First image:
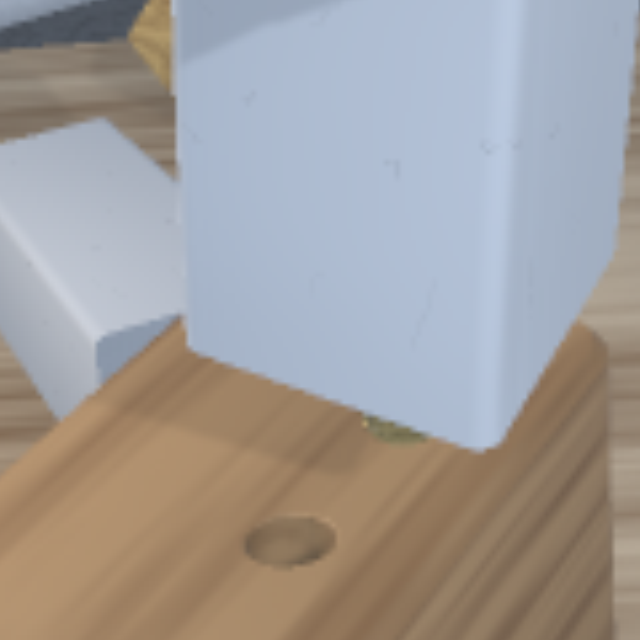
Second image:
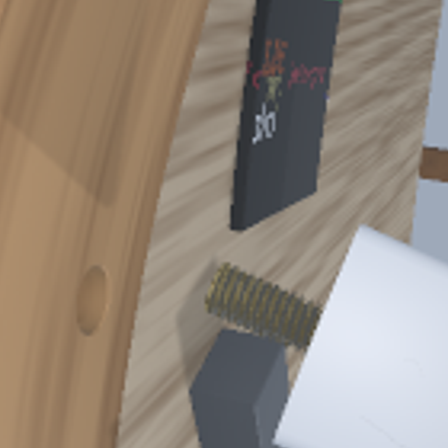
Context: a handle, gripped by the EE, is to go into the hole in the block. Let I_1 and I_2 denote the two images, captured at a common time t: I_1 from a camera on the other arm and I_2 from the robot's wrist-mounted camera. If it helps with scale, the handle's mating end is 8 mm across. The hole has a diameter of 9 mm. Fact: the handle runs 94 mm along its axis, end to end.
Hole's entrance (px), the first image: [290, 539]
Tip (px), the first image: [402, 417]
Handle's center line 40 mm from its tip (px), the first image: [412, 78]
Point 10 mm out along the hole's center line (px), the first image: [280, 452]
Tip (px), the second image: [214, 286]
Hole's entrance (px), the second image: [93, 300]
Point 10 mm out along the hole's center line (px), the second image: [159, 314]
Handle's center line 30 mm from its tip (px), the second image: [410, 371]
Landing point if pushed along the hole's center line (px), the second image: [134, 270]
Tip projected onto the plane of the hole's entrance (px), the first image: [412, 531]

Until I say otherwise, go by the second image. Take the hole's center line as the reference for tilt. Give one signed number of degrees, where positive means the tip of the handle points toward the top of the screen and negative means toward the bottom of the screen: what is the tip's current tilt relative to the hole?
13

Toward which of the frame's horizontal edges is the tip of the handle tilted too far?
Toward the top edge

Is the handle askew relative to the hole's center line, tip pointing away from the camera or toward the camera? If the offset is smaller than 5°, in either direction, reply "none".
Toward

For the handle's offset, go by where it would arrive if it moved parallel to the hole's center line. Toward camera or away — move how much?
10.9 mm toward the camera.

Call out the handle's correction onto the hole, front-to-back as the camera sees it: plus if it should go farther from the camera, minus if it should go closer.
-10.9 mm

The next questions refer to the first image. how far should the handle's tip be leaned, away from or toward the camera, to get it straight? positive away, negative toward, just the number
-17°
